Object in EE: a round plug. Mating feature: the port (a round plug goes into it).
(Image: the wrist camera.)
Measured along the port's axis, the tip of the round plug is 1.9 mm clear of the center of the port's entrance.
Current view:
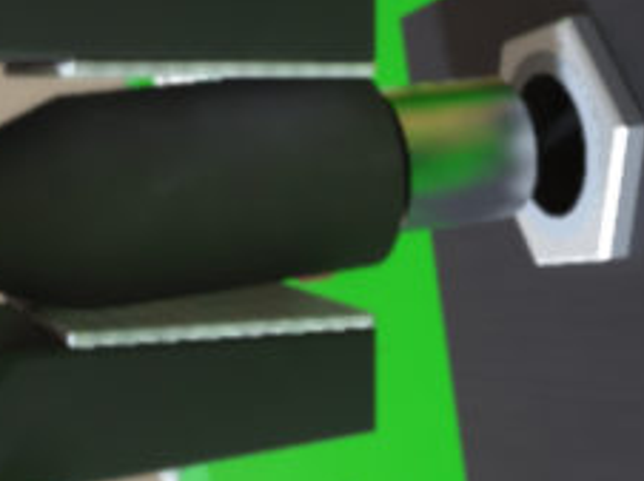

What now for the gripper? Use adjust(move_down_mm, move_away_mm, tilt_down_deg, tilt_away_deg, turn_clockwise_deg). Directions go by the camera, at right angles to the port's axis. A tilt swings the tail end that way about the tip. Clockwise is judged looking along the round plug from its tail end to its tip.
adjust(0.4, -2.0, -1, 3, 0)

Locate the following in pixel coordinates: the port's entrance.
(549, 145)

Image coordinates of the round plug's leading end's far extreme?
(490, 147)

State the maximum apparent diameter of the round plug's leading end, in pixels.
99

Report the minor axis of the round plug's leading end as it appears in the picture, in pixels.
51

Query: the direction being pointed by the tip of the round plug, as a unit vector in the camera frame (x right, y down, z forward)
[0.93, -0.10, 0.36]

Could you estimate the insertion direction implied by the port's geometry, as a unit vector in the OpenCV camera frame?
[0.95, -0.09, 0.30]

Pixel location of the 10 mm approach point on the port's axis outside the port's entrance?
(433, 158)

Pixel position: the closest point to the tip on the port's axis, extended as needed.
(527, 147)

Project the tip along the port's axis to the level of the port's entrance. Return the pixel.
(535, 141)
